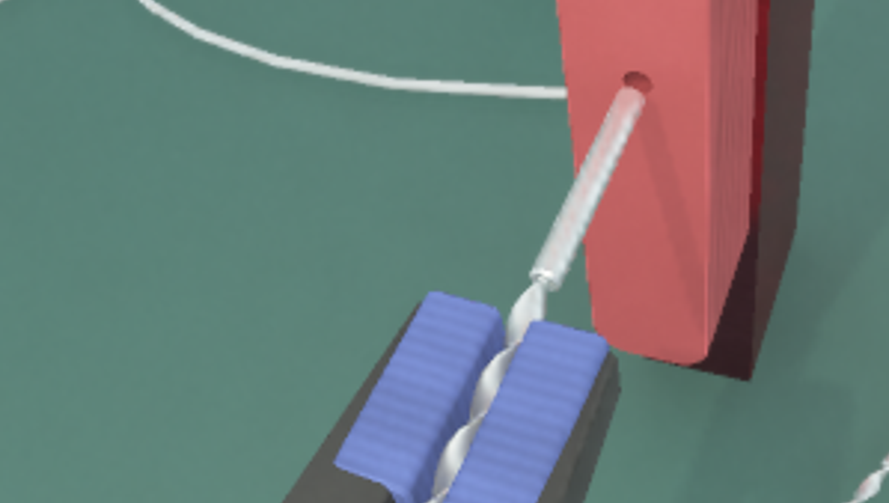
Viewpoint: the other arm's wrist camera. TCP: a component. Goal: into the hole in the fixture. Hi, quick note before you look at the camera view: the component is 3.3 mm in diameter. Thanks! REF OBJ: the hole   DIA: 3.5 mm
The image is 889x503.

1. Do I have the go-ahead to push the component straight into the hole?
Yes. It's lined up and straight, so push it straight in.
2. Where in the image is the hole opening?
(637, 82)
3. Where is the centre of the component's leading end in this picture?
(631, 96)
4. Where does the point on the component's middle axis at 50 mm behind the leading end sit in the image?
(448, 481)
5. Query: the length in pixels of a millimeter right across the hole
8.9
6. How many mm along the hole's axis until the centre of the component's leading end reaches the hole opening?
2.2 mm
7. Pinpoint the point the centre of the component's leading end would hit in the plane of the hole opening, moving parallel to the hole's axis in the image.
(638, 83)
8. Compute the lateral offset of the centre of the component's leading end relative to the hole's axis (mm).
0.1 mm
